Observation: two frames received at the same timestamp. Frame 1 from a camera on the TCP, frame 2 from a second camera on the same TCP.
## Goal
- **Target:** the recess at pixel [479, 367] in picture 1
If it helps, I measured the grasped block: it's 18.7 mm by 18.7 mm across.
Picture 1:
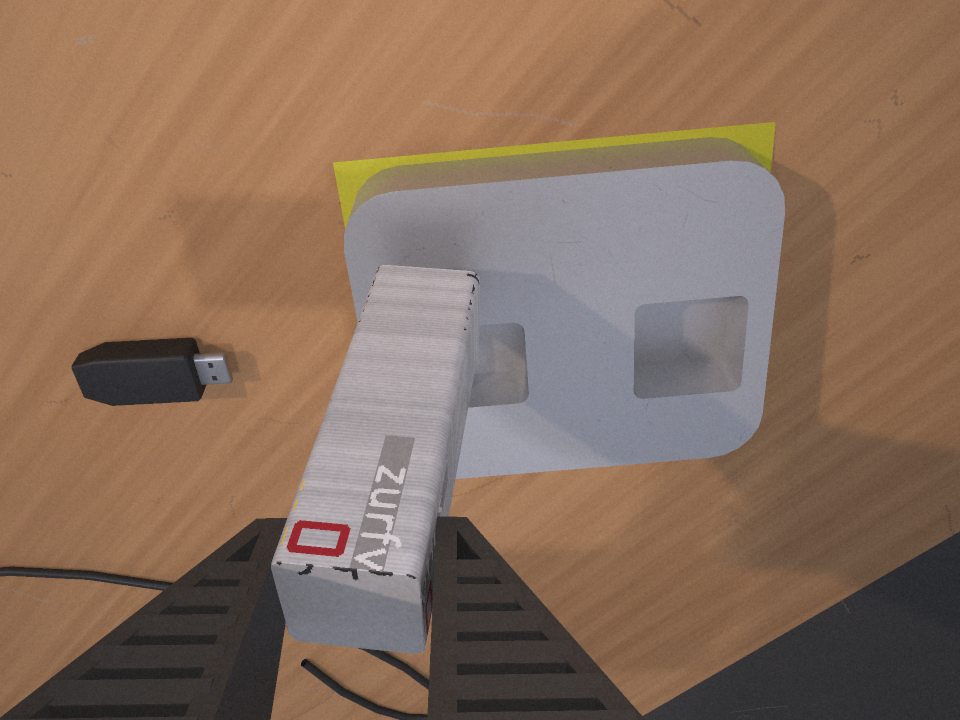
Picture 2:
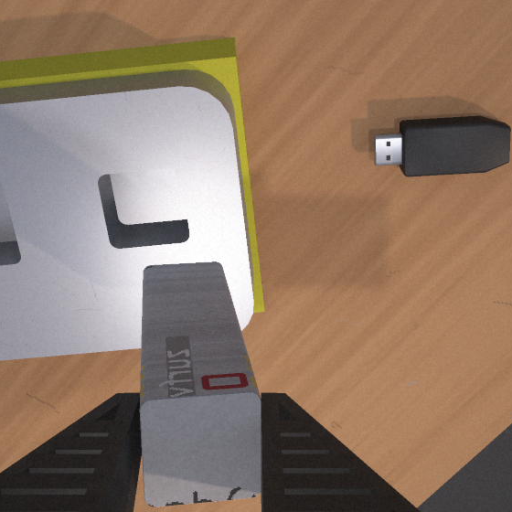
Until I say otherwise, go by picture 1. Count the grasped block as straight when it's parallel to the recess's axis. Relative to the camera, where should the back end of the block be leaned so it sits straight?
Toward the camera

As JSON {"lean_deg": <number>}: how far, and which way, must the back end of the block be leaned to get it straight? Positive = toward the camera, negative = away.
{"lean_deg": 10}

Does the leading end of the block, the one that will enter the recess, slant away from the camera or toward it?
toward

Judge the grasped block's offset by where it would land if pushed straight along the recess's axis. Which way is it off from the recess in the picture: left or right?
Left

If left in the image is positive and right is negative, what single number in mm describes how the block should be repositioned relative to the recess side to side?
-9.9 mm

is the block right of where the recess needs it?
no

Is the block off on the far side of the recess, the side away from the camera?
No

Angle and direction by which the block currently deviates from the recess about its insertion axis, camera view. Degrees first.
6° clockwise

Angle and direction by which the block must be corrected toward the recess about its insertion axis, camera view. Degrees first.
6° counterclockwise

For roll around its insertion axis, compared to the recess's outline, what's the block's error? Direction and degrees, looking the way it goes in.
Clockwise 6°

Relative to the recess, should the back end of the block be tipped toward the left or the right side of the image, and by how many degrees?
Toward the right side, 7 degrees
